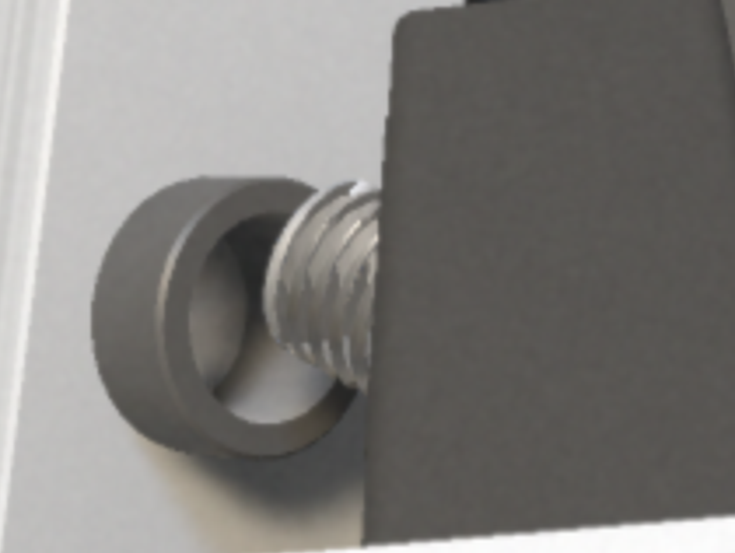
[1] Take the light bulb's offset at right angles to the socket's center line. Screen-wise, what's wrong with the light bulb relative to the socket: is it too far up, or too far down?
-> It's too far up on the screen.

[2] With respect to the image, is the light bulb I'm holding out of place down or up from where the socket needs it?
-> up

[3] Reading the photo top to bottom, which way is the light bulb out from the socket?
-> Toward the top

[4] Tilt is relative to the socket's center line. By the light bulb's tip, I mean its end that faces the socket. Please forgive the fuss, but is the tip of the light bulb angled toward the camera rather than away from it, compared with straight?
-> Yes

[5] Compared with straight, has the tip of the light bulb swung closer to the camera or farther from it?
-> closer

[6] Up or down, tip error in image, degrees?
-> Up 18°

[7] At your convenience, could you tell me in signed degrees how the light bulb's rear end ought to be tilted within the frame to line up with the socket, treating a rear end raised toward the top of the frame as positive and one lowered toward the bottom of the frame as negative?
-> +18°
